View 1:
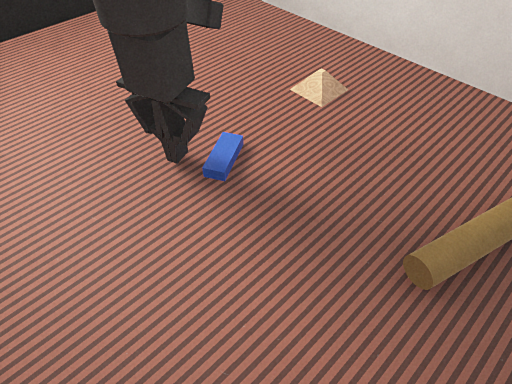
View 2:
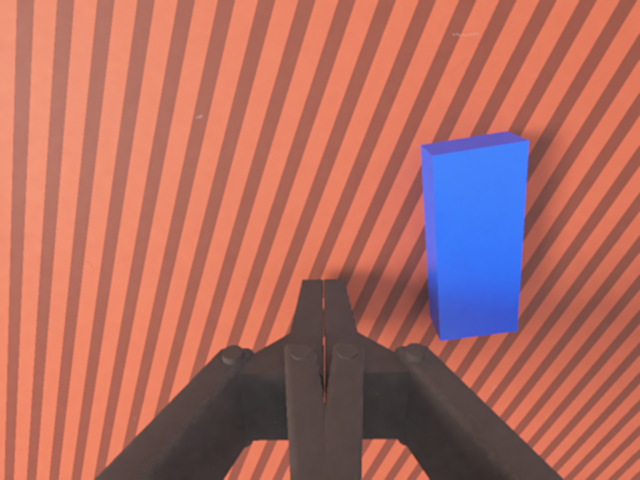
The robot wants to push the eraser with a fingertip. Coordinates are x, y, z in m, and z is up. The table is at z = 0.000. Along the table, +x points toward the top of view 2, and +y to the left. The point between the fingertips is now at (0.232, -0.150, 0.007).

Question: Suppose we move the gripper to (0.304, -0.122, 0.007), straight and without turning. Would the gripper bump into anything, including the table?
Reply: No.

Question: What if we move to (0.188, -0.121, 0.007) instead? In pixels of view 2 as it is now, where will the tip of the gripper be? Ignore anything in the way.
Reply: (243, 406)
